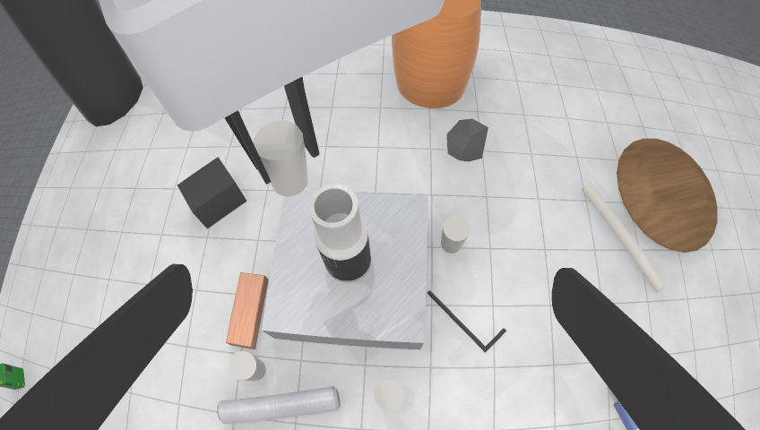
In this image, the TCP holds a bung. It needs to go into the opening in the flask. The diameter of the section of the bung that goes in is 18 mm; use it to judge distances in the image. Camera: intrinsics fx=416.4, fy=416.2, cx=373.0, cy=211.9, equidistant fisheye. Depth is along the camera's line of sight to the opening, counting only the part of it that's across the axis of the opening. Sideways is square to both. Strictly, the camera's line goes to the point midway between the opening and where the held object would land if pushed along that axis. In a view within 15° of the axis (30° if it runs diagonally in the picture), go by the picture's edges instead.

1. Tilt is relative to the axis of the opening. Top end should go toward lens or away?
toward
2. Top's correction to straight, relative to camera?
2° toward the camera.
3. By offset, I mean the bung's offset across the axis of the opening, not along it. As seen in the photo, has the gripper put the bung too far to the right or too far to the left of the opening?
It has put it too far to the left.
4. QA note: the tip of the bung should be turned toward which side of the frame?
Right
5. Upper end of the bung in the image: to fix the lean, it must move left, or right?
left
